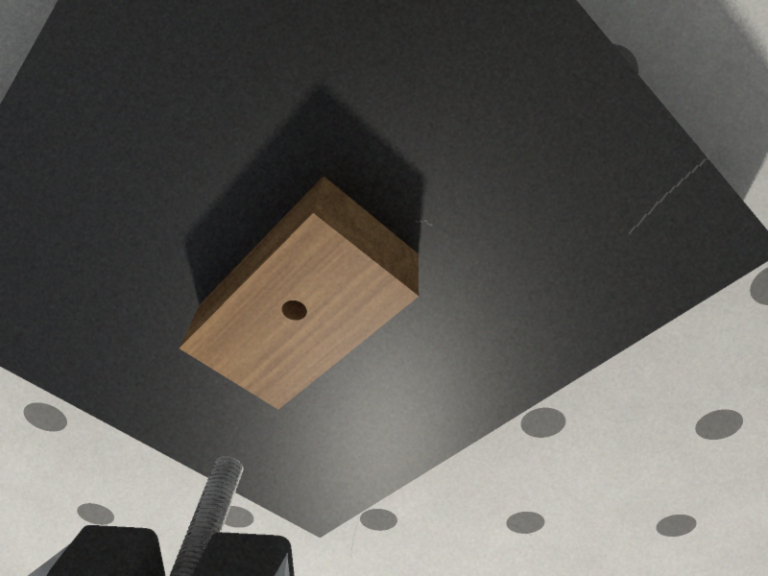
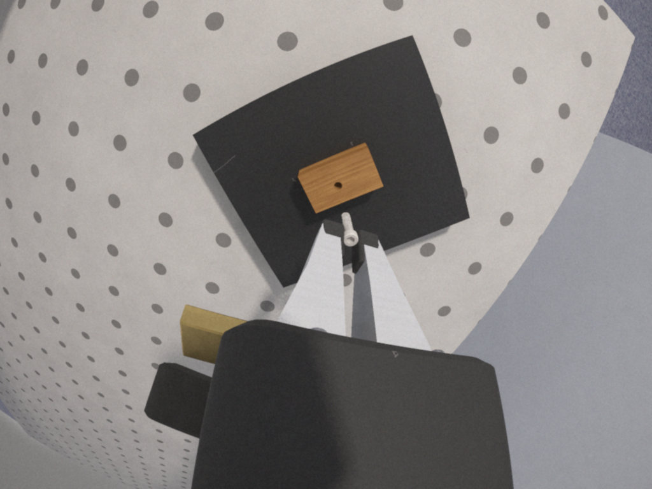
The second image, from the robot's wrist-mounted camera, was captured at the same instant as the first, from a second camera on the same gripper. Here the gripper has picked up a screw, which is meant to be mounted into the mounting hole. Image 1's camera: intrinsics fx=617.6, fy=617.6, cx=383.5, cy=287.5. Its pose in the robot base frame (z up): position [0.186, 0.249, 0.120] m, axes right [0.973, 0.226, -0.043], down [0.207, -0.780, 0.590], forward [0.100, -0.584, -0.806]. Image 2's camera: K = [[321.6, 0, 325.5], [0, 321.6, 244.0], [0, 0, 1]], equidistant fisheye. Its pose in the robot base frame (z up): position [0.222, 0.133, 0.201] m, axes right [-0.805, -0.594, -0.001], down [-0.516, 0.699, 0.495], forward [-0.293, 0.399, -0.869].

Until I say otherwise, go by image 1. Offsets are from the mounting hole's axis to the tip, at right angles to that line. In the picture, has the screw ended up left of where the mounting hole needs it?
Yes
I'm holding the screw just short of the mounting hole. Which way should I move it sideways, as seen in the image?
Right.
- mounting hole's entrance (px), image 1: (294, 310)
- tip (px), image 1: (229, 465)
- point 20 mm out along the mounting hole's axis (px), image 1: (273, 390)
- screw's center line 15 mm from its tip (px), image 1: (189, 570)
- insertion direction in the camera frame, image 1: [0.04, -0.59, 0.81]
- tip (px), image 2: (345, 216)
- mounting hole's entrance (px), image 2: (338, 185)
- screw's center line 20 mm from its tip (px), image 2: (350, 238)
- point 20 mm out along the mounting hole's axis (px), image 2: (339, 199)
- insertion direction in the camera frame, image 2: [0.00, -0.50, 0.87]
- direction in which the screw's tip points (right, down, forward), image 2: [-0.04, -0.53, 0.85]
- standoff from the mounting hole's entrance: 35 mm
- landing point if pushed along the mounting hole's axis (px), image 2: (342, 189)
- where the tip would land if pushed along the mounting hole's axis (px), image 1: (277, 304)
